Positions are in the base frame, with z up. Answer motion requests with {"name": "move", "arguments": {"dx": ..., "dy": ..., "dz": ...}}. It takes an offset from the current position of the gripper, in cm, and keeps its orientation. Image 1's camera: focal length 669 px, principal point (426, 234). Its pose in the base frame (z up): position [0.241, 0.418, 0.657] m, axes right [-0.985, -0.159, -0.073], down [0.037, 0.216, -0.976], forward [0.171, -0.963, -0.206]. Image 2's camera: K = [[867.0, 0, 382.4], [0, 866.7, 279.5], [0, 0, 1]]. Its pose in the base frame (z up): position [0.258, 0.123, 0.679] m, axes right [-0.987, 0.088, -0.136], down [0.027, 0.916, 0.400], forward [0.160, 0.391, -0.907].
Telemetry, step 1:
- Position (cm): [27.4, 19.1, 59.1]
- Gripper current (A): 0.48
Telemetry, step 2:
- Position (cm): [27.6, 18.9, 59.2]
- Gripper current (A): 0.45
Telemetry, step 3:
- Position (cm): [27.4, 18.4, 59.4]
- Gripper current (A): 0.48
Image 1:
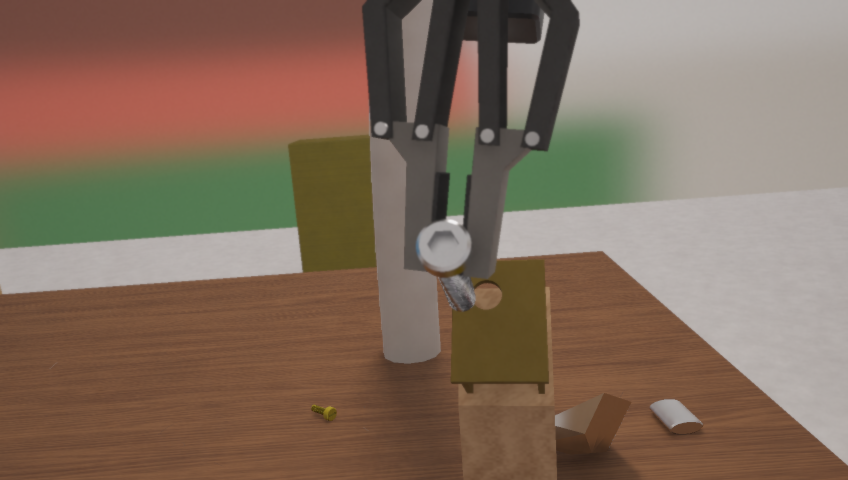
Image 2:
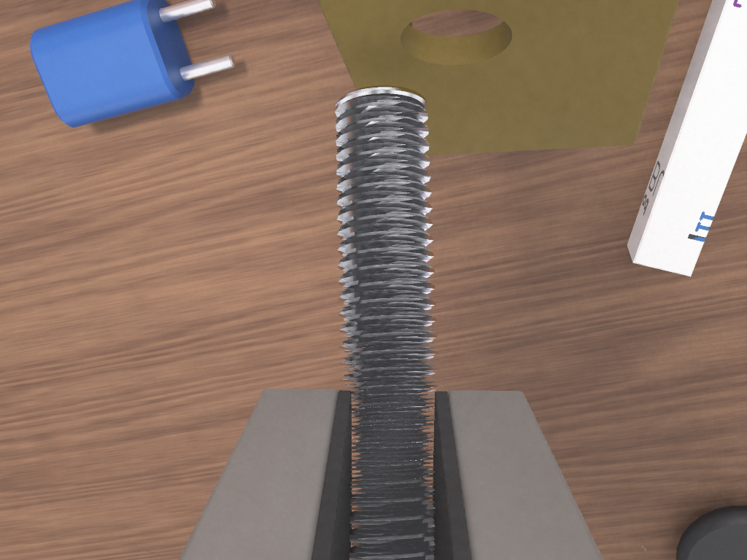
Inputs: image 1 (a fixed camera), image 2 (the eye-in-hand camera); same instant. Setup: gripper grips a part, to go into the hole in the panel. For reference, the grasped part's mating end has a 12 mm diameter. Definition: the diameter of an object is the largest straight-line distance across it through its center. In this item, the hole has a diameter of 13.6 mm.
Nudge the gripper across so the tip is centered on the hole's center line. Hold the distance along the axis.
{"name": "move", "arguments": {"dx": -1.0, "dy": -0.2, "dz": 0.3}}
